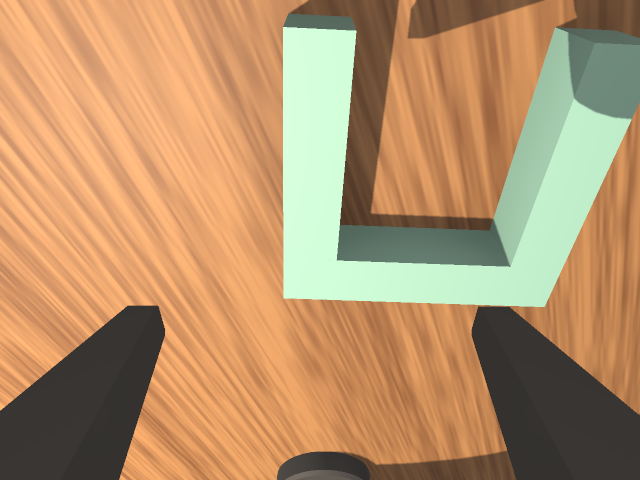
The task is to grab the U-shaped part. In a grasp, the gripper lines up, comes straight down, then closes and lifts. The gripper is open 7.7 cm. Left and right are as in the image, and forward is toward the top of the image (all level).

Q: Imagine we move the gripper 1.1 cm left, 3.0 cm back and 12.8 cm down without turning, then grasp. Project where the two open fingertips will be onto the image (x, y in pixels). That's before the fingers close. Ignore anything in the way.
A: [225, 185] and [372, 185]

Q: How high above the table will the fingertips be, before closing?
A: 1.3 cm

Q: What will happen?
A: It's held firmly, and lifts cleanly.
